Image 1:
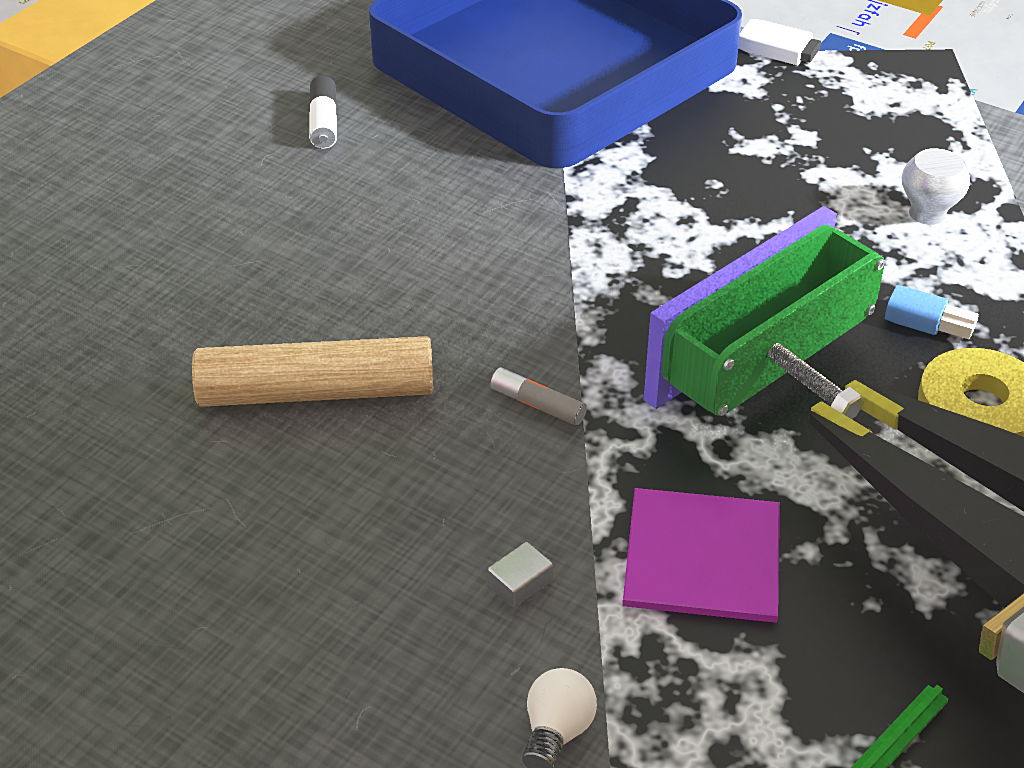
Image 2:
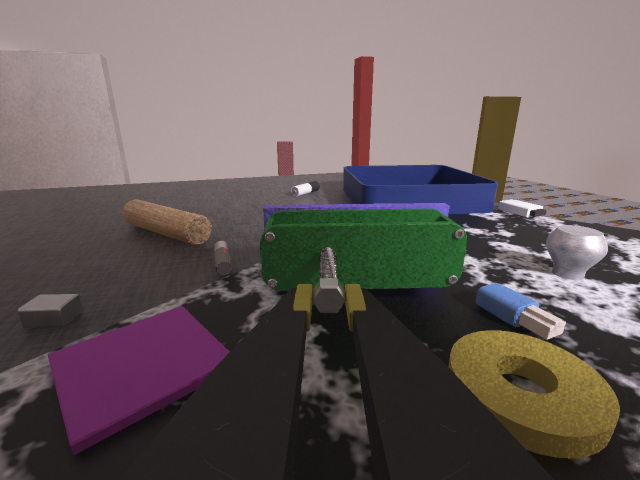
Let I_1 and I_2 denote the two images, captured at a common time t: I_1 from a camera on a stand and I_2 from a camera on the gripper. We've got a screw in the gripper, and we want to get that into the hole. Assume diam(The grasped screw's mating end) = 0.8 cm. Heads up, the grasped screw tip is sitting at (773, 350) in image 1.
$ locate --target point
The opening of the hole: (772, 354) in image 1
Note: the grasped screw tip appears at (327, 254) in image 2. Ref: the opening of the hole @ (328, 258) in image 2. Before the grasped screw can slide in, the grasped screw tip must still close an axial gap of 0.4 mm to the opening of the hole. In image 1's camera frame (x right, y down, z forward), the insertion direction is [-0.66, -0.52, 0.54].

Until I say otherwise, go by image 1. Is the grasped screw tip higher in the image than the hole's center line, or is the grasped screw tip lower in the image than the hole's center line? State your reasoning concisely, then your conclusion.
Leading end at (773, 350), hole at (772, 354)
Gap along the axis ≈ 0.4 mm
Pushed straight in, it lands at (773, 349)
Its miss has a component of 4.4 px toward the top of the picture
Scale that way ≈ 2.35 px/mm
Offset = 4.4 / 2.35 = 1.9 mm
Answer: higher
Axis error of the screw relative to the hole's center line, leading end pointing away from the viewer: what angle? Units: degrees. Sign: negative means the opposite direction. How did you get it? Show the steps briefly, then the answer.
If it were straight, the screw would be seen about 64° from end-on
It's seen about 63° from end-on
Its back end leans 64 - 63 = 1° toward the viewer, so its leading end points away from the viewer
Answer: 1
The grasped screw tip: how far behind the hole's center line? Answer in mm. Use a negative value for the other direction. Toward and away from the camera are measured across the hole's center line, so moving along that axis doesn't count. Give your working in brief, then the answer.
Image 1: leading end at (773, 350), hole at (772, 354)
Image 2: leading end at (327, 254), hole at (328, 258)
Let g be the gap along the axis, d the offset away from image 1's camera, and s the offset downward in image 1
s ≈ -1.9 mm
In image 1 it looks -0.7 mm out along the axis: 0.9 g + 0.44 d = -0.7
In image 2 it looks -2.5 mm out along the axis: 0.4 g + 0.76 d + 0.52 s = -2.5
Solving: g = 0.3 mm, d = -2.1 mm
Answer: -2.1
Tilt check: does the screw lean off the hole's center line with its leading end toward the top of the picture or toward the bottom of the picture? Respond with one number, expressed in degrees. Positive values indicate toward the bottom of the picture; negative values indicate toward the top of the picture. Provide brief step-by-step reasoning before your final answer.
Leading end at (773, 350)
30 mm back along its center line: (825, 389)
If it were straight, that would be at (827, 386)
The difference has a component of 3.9 px toward the bottom of the picture
At about 2.41 px/mm, that's 3.9 / 2.41 = 1.6 mm
Its back end leans asin(1.6 / 30) = 3° that way, so its leading end points toward the top of the picture
Answer: -3
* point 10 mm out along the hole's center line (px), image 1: (790, 366)
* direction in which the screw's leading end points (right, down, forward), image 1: [-0.63, -0.56, 0.55]
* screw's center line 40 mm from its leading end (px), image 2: (328, 293)
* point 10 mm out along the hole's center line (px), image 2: (329, 266)
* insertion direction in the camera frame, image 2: [-0.04, -0.34, 0.94]
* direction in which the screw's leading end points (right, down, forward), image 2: [0.01, -0.37, 0.93]
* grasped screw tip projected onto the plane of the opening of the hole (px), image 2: (327, 253)
